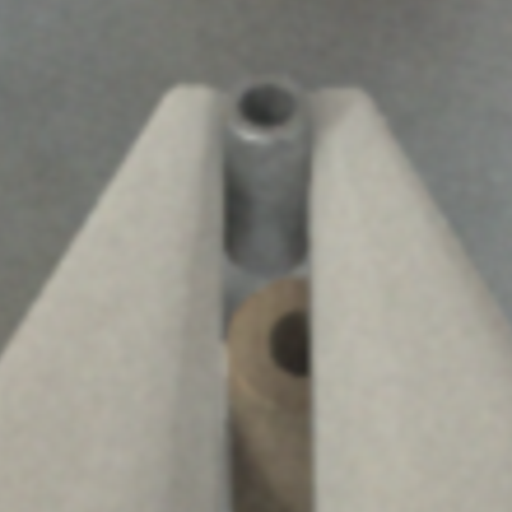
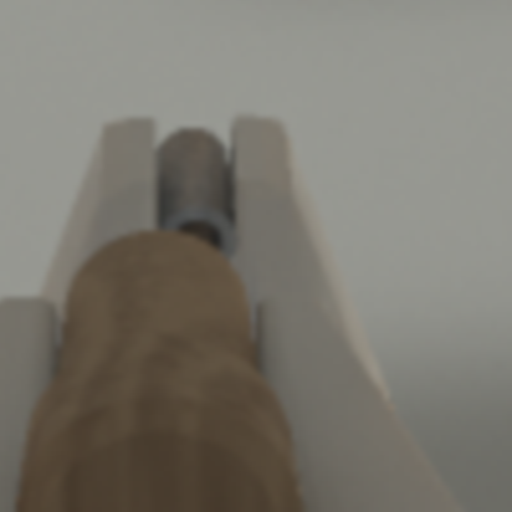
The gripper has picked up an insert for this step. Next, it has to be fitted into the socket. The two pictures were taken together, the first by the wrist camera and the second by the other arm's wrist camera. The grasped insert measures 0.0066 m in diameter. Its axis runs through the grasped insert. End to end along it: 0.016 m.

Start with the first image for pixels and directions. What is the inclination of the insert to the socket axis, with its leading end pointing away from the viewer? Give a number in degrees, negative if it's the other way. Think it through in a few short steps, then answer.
Leading end at [266, 245]
10 mm back along its center line: [267, 163]
If it were straight, that would be at [266, 179]
The difference has a component of 17.5 px away from the viewer
At about 11.34 px/mm, that's 17.5 / 11.34 = 1.5 mm
Its rear end leans asin(1.5 / 10) = 9° that way, so its leading end points toward the viewer
So: -9
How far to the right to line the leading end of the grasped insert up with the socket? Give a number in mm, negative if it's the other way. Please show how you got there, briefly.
Leading end at [266, 245], socket at [307, 342]
Gap along the axis ≈ 17.4 mm
Pushed straight in, it lands at [267, 342]
Its miss has a component of 39.4 px to the left
Scale that way ≈ 11.73 px/mm
Offset = 39.4 / 11.73 = 3.4 mm
So: 3.4
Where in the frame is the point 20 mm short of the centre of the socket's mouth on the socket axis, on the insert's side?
[310, 229]
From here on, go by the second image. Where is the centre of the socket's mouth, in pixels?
[157, 315]
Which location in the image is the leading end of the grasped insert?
[197, 242]
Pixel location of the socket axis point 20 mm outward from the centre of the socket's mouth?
[156, 233]
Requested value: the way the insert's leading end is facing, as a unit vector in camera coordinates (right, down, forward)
[0.01, 0.23, -0.97]
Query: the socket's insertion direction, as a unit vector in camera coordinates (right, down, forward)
[0.00, 0.08, -1.00]
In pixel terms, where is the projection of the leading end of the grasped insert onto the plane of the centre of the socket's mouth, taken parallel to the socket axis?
[202, 314]
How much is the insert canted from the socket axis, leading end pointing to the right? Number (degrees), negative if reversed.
0
